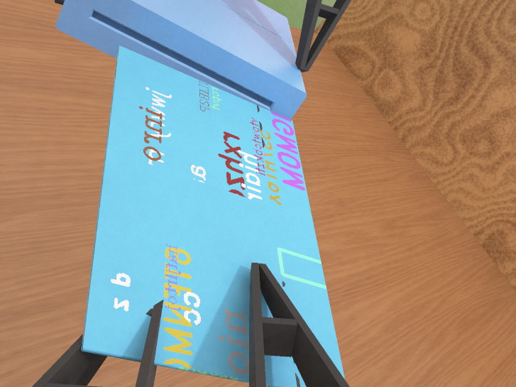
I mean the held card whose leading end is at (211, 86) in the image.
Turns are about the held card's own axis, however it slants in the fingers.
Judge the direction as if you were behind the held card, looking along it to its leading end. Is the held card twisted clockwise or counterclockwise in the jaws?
Clockwise
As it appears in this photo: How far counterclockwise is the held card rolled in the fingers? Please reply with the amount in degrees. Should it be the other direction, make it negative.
-26
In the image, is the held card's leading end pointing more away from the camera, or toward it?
Away
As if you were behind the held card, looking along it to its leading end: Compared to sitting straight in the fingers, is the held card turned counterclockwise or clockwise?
Clockwise
